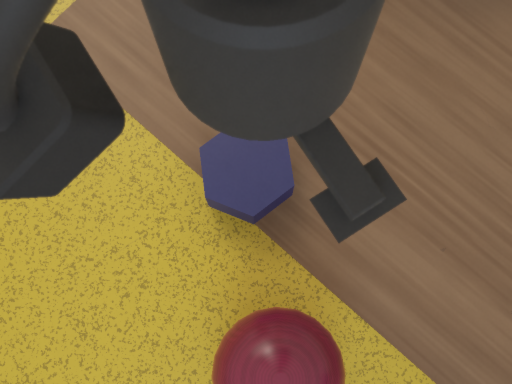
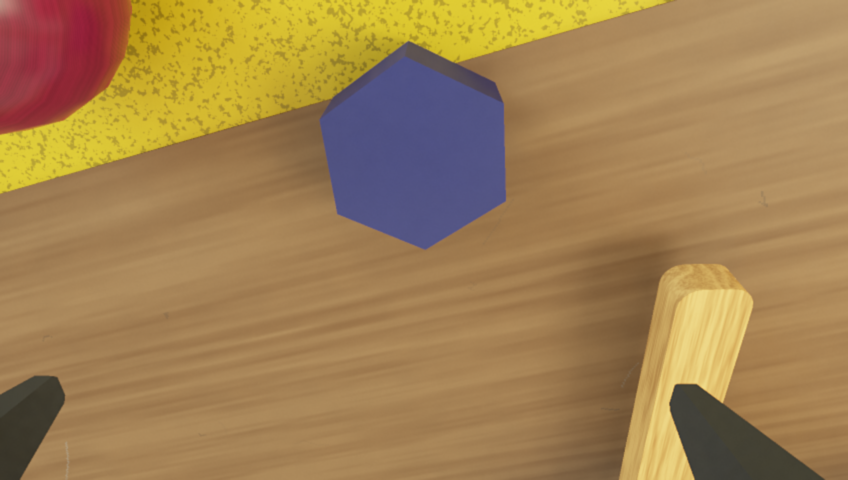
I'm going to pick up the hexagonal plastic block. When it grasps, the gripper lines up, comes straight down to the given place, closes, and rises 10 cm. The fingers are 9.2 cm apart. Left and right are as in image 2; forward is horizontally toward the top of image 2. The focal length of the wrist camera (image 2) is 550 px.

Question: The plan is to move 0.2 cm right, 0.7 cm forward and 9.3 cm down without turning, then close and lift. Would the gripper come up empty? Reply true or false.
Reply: false
